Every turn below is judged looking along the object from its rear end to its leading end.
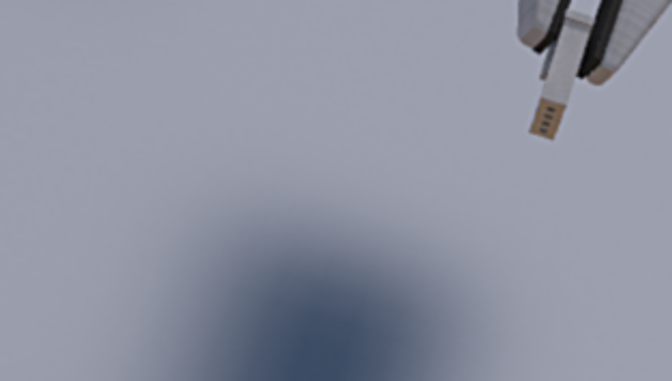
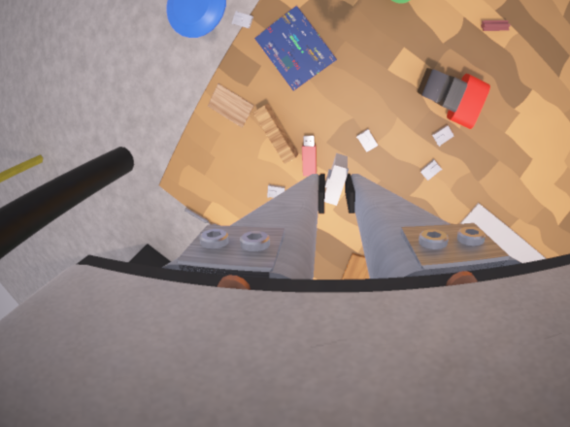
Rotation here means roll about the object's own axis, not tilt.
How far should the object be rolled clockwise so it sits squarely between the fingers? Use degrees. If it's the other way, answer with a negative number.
-16.6
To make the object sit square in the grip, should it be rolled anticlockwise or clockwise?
anticlockwise
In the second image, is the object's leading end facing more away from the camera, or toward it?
away
